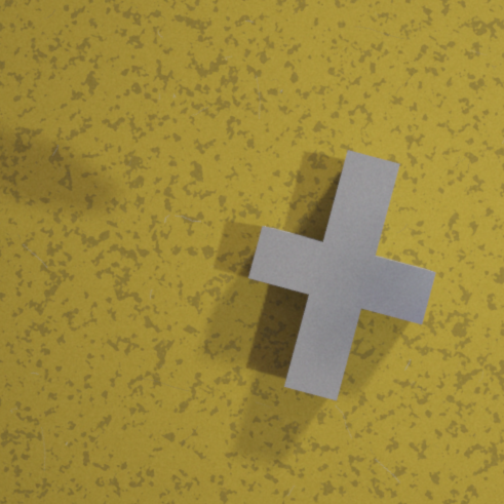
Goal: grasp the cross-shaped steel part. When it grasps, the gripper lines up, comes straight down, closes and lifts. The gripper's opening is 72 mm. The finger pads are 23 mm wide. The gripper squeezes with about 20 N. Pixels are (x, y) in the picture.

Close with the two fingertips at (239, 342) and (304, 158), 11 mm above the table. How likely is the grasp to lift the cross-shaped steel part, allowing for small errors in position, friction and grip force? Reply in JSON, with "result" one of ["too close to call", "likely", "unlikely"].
{"result": "likely"}
